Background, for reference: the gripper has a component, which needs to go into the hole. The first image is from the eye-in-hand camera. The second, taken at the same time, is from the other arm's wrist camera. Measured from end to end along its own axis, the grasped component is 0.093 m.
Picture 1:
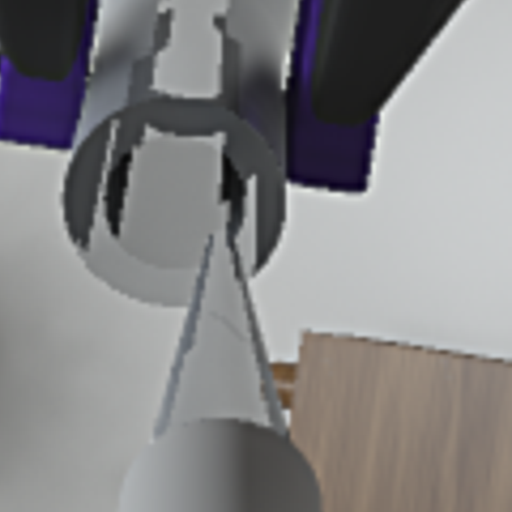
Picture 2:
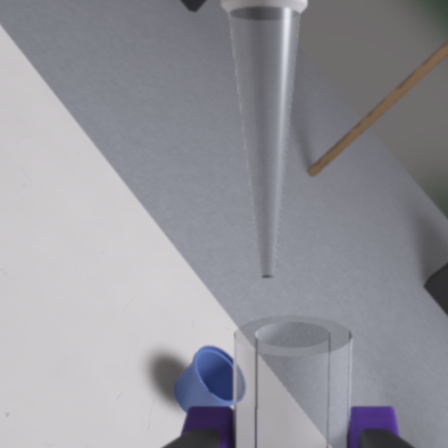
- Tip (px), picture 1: (221,242)
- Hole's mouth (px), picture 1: (174,203)
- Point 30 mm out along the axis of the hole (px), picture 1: (156,371)
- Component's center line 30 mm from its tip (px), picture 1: (221,450)
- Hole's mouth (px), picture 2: (293,333)
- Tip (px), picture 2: (267,276)
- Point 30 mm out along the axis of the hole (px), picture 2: (296,119)
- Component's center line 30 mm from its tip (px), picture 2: (264,55)
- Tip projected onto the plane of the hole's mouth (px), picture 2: (267,335)
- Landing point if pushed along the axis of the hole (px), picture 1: (223,201)
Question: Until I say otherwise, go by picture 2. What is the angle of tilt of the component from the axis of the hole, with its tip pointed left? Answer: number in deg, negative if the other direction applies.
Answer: -1.3
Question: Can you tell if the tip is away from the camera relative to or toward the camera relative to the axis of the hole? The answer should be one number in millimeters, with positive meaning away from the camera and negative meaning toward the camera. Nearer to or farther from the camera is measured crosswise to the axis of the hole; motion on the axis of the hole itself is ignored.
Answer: -0.6
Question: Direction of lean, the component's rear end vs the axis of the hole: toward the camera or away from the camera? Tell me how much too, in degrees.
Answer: Away, 2.6 deg
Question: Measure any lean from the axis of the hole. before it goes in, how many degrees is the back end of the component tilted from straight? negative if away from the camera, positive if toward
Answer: -2.6°
